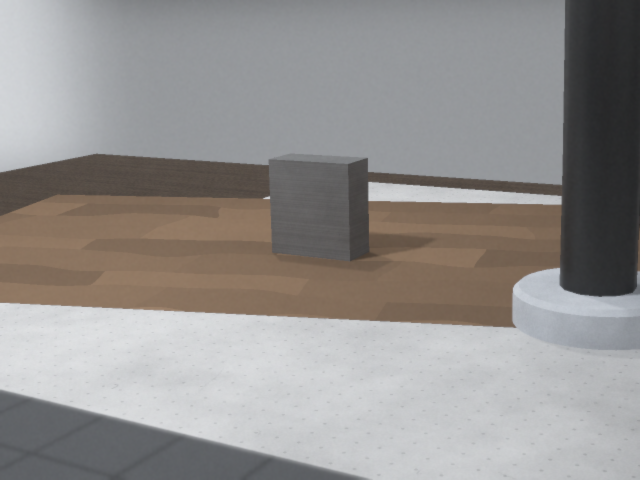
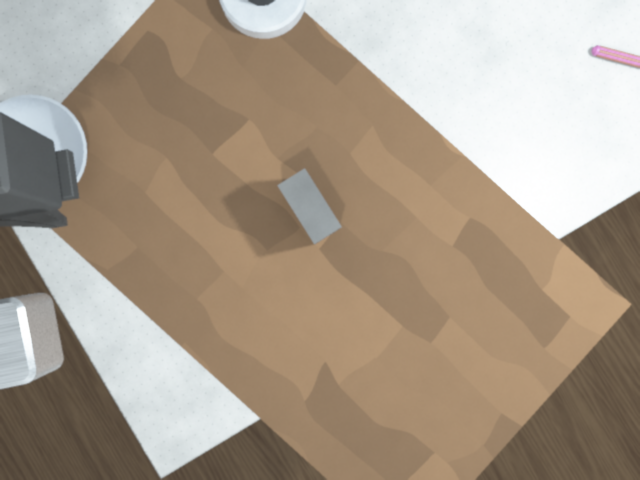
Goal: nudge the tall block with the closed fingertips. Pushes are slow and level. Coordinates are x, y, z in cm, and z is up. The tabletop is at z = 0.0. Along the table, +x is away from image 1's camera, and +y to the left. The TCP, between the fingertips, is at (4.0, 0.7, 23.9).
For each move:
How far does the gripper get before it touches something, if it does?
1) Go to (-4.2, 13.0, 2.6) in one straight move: About 22.1 cm
